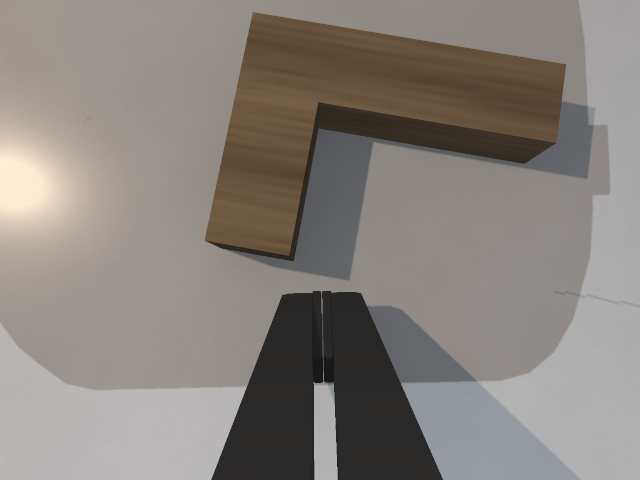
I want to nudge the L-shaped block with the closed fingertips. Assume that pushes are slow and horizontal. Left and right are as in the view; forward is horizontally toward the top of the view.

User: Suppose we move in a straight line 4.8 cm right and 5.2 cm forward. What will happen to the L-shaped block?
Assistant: It slides, and turns counterclockwise by about 20° (seen from above).

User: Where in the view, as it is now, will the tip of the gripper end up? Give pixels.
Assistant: [514, 94]
